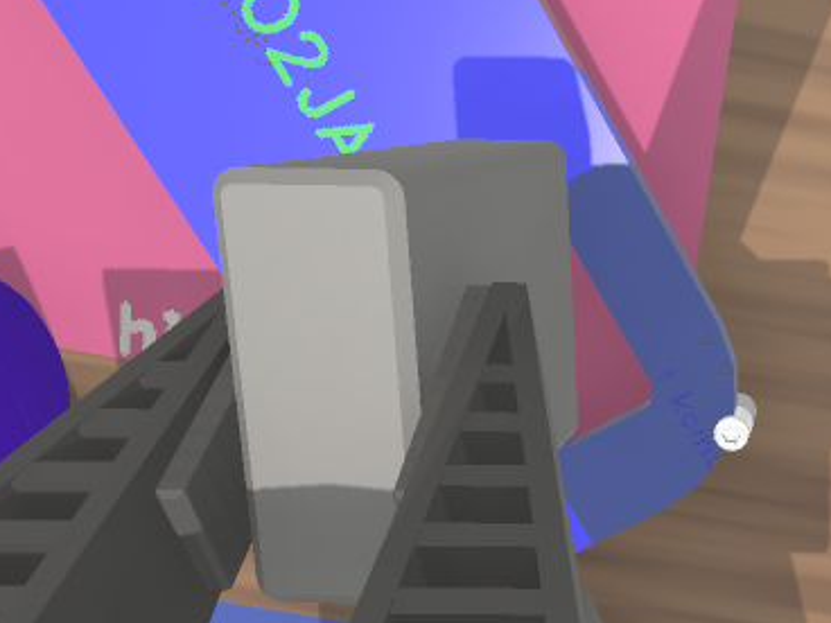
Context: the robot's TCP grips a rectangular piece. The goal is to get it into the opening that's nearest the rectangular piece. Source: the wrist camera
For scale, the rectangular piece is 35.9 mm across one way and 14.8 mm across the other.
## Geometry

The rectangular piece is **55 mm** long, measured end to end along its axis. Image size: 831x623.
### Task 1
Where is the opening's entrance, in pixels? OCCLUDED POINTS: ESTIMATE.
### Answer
(533, 305)
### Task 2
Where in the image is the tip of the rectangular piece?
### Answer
(512, 291)
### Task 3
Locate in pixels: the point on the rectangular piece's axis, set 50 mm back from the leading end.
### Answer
(347, 384)
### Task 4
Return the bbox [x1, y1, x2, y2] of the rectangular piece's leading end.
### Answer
[451, 148, 570, 426]
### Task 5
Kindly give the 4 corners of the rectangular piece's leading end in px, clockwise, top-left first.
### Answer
(451, 148), (558, 150), (570, 426), (470, 425)
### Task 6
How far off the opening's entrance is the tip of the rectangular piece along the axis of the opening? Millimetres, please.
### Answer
14.3 mm
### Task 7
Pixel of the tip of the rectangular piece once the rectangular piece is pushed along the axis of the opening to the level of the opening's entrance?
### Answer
(540, 272)
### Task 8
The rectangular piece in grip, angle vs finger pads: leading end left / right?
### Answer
Right
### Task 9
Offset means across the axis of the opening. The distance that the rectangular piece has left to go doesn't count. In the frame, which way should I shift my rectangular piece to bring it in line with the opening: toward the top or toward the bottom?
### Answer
bottom
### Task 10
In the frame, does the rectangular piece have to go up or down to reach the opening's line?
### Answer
It has to go down in the frame.
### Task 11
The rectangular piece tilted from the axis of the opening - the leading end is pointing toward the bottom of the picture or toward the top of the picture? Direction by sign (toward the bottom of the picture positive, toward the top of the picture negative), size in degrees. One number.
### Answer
1
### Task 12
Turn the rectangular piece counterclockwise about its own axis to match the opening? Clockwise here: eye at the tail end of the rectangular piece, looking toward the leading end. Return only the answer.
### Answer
Yes
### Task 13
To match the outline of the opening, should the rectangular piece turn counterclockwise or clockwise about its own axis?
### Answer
Counterclockwise
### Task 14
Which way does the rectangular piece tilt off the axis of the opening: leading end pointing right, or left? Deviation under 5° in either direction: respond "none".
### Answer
none
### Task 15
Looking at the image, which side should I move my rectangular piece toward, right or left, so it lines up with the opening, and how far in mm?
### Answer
Left, 1.1 mm
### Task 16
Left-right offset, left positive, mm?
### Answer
-1.1 mm
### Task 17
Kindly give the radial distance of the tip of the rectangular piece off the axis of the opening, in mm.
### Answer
4.6 mm
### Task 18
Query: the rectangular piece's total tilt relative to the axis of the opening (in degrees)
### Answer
2°
